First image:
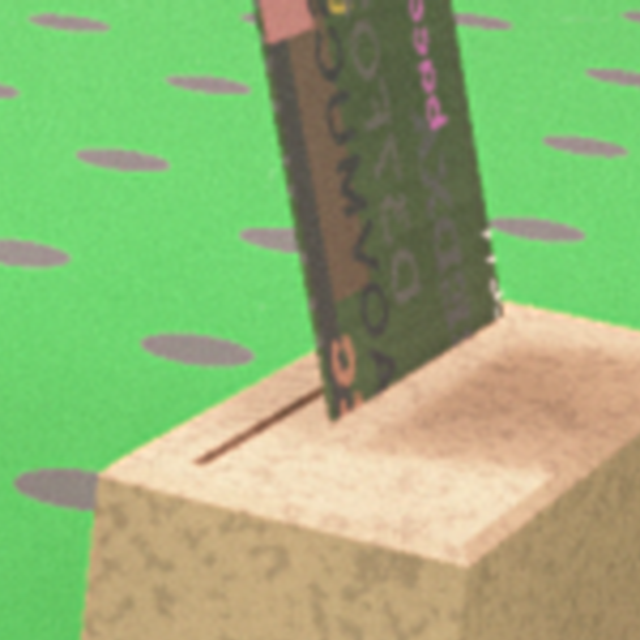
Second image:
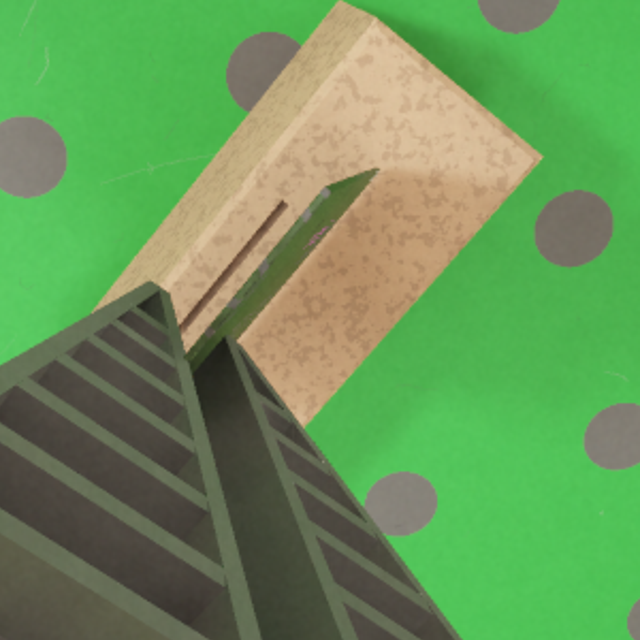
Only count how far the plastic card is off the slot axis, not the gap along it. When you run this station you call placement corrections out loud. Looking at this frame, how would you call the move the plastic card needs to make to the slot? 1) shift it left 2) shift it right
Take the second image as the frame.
1

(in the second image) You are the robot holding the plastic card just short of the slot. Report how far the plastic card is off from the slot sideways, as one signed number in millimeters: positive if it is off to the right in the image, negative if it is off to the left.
+17.1 mm

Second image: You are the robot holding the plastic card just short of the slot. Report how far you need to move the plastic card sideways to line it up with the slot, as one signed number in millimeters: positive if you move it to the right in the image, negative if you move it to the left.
-17.1 mm

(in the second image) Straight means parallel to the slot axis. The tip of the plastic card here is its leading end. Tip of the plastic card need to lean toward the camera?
Yes

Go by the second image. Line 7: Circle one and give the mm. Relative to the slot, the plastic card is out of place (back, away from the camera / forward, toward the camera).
Forward, toward the camera, 3.5 mm

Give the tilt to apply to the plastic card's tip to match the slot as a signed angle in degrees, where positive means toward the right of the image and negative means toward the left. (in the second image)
-12°

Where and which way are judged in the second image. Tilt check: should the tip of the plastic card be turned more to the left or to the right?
left

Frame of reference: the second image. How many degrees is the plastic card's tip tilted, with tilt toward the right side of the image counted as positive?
12°
